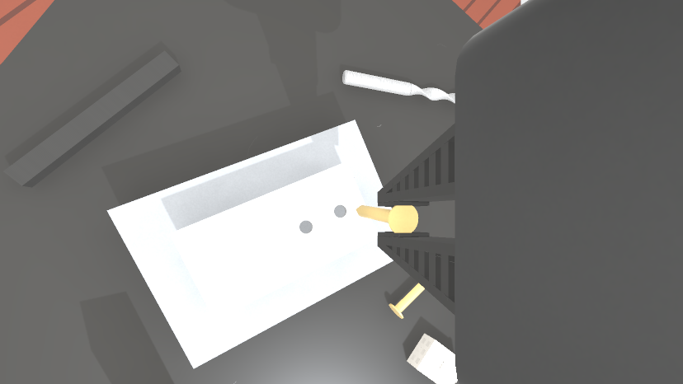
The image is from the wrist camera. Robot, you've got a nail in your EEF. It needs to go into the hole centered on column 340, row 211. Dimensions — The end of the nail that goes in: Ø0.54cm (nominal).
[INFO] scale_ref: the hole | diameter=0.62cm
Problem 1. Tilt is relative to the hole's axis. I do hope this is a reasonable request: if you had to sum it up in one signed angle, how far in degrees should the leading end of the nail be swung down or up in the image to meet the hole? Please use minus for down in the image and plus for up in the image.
-5°

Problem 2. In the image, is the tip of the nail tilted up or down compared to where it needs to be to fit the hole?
up

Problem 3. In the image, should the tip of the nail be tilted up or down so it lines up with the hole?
down

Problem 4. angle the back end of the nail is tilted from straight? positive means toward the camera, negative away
-2°

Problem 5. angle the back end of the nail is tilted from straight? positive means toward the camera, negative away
-2°

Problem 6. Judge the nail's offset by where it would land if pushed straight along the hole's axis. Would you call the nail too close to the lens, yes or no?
No
